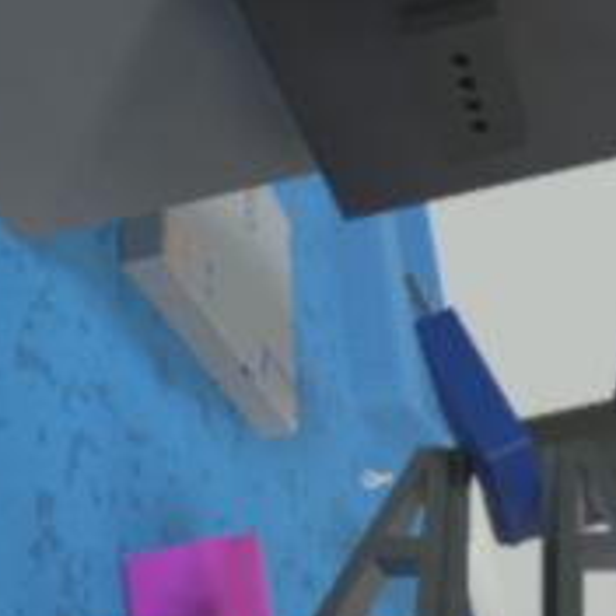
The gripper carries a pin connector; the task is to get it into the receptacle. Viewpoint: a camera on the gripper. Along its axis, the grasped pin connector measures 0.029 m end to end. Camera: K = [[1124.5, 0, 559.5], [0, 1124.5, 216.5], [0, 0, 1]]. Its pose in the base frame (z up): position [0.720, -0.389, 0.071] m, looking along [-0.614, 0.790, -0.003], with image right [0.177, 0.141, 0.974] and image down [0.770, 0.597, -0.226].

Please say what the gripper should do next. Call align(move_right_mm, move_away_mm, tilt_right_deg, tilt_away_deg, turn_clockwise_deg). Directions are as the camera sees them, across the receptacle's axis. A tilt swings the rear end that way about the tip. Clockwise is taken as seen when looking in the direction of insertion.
align(9.0, -18.5, -16, 12, -4)

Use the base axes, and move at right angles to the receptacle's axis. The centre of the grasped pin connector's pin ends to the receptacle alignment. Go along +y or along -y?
-y

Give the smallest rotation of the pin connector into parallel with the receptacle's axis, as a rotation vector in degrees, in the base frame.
[0, 17, 10]

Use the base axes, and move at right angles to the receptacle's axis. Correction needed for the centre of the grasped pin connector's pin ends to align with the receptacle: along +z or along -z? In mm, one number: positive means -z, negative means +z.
-11

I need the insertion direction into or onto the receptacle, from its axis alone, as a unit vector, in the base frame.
[-1.00, 0.00, 0.00]

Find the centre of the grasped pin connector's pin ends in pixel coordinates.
(418, 310)

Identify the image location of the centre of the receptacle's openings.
(469, 96)

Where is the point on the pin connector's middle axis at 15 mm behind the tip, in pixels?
(466, 398)

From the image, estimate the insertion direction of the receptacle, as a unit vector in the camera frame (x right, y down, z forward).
[-0.18, -0.77, 0.61]

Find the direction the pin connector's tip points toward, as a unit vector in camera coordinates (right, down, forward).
[-0.43, -0.56, 0.71]

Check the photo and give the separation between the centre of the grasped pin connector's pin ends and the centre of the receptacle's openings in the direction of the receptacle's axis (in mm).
14 mm

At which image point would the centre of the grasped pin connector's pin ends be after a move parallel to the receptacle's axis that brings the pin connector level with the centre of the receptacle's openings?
(406, 213)
